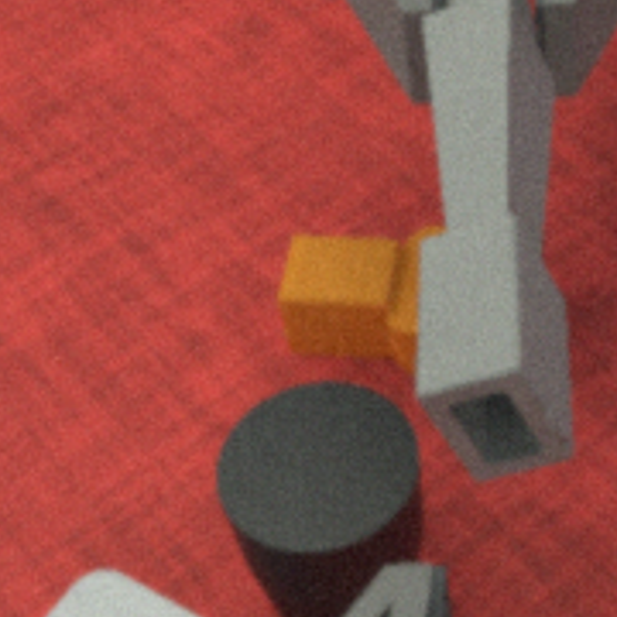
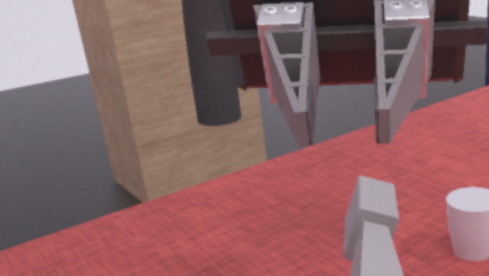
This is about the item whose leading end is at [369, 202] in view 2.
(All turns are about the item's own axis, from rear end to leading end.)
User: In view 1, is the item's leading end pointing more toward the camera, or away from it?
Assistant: Toward
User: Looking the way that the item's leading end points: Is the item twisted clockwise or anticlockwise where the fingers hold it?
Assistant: Clockwise
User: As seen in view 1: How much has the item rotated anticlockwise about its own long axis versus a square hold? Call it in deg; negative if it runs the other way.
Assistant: 18.6
